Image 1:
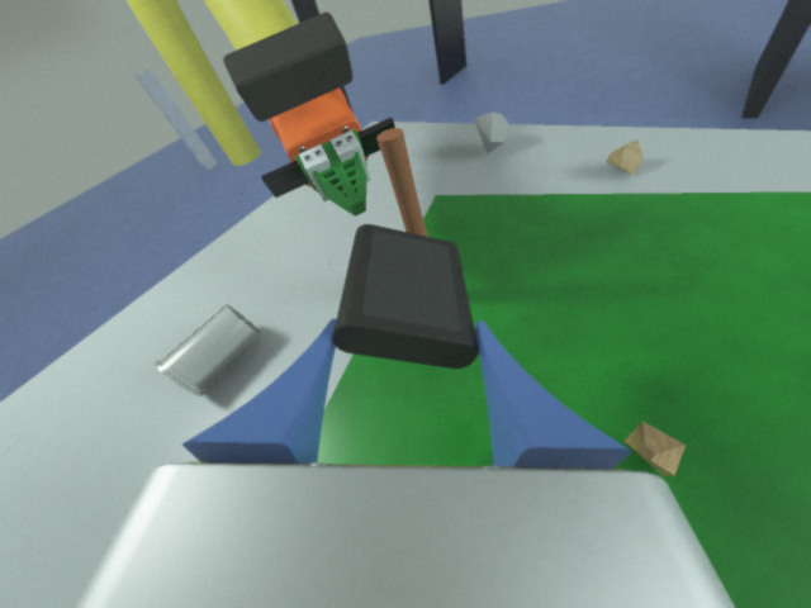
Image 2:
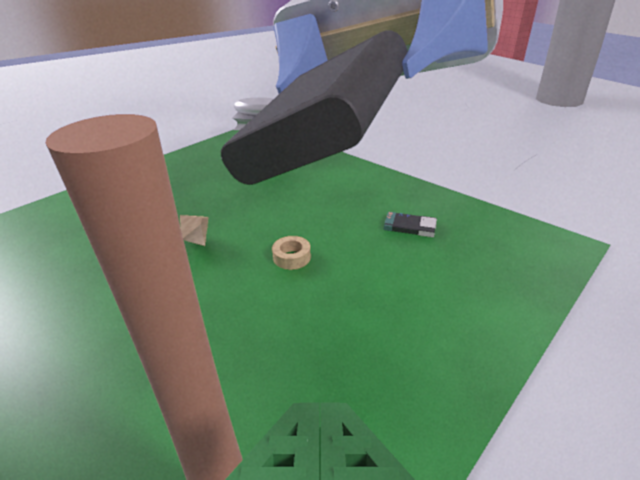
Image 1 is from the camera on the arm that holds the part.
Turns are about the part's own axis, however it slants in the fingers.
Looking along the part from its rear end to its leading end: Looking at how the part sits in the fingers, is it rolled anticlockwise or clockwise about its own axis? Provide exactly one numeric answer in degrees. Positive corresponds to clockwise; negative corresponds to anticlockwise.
+14
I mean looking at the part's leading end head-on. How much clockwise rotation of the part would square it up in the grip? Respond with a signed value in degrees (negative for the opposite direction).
+14
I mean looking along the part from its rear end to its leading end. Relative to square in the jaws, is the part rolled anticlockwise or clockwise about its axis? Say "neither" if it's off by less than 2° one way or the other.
clockwise
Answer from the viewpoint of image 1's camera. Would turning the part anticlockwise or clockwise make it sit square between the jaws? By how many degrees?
anticlockwise, 14°
